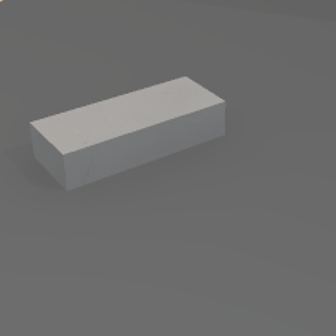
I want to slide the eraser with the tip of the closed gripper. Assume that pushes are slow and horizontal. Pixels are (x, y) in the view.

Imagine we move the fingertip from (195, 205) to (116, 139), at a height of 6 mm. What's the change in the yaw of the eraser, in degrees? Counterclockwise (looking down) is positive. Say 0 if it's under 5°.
-26
